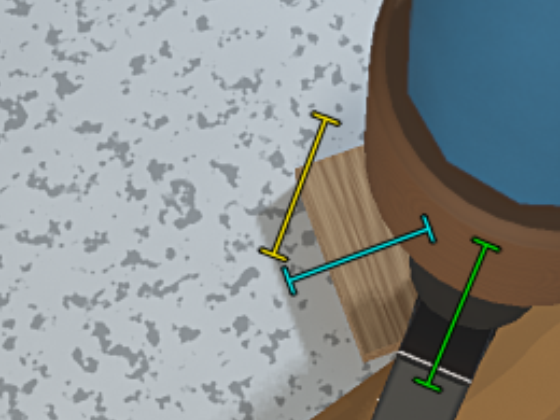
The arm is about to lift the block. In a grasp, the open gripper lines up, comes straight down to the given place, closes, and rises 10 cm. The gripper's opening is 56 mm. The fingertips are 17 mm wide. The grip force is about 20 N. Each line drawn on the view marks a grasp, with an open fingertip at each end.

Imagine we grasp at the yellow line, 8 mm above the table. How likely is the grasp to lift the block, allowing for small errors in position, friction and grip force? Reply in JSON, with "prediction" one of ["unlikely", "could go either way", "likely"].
{"prediction": "unlikely"}
